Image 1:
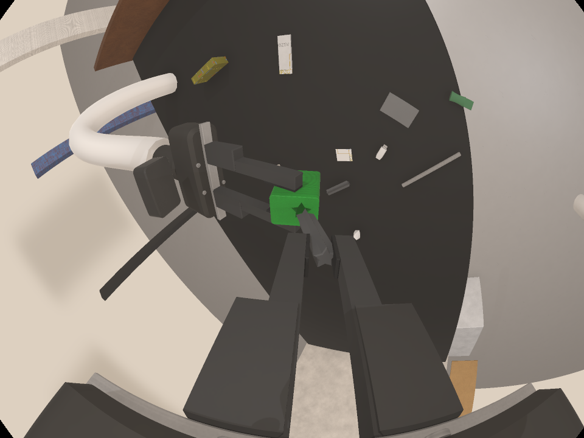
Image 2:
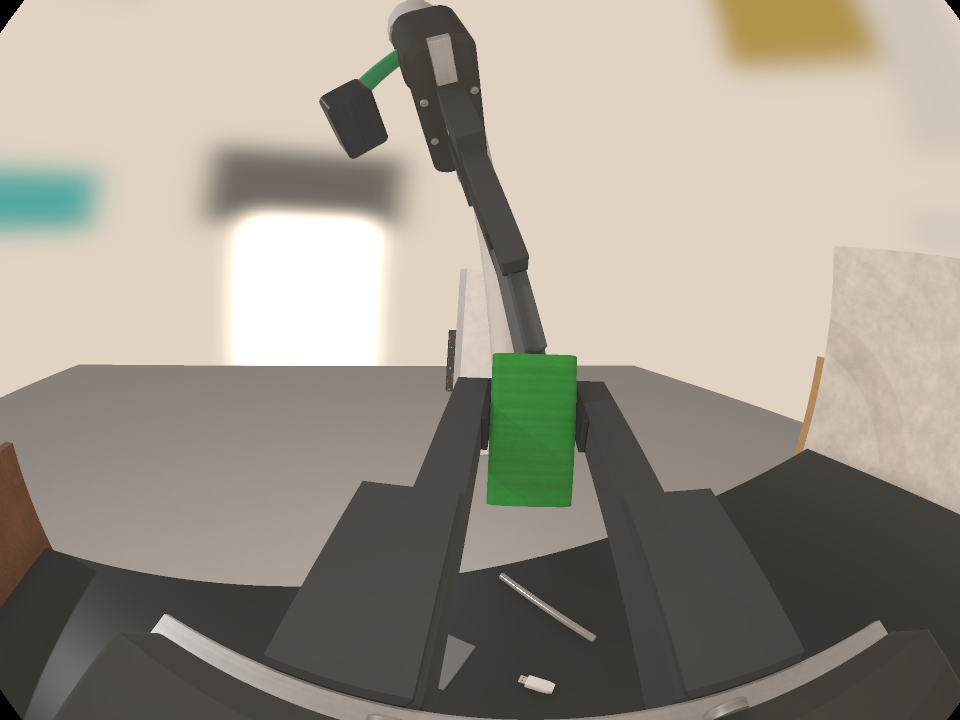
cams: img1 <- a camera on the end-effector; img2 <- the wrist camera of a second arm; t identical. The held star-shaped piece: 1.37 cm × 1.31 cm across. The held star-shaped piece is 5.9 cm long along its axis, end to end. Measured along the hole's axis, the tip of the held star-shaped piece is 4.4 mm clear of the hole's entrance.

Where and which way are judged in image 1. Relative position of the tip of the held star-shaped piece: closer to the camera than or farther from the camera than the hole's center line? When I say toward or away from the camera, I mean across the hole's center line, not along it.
farther
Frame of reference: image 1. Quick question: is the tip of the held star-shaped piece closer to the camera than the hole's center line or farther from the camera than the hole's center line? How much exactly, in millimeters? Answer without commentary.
farther, 1.5 mm
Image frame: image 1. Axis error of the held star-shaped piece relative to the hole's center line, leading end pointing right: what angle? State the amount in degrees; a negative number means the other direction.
-14.1
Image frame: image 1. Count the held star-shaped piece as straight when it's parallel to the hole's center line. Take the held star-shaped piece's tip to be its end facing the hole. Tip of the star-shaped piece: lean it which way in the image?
Right
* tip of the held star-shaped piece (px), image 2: [533, 354]
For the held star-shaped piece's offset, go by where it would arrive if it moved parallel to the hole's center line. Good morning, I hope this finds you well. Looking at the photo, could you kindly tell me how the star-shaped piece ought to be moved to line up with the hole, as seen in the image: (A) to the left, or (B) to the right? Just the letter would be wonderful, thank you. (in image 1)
A
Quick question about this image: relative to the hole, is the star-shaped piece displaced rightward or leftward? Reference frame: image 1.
It's displaced rightward.
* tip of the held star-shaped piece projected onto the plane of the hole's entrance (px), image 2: [532, 365]
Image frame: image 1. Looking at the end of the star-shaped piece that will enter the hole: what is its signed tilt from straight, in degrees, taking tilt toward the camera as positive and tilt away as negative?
-14.7°
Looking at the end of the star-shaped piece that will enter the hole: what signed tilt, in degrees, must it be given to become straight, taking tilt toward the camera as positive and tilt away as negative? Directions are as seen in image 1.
14.7°
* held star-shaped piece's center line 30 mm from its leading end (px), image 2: [517, 294]
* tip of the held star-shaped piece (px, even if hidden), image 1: [304, 216]
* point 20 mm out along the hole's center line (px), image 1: [298, 227]
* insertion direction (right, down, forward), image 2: [-0.04, 0.99, -0.15]
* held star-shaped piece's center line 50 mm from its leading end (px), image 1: [321, 250]
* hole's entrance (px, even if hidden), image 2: [528, 364]
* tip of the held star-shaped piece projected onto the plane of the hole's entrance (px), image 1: [305, 213]
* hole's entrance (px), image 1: [301, 211]
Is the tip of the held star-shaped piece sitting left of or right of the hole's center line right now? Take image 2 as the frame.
right
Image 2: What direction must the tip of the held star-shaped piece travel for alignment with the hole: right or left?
left
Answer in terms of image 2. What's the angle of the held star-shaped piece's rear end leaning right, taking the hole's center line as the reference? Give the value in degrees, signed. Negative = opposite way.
-13.5
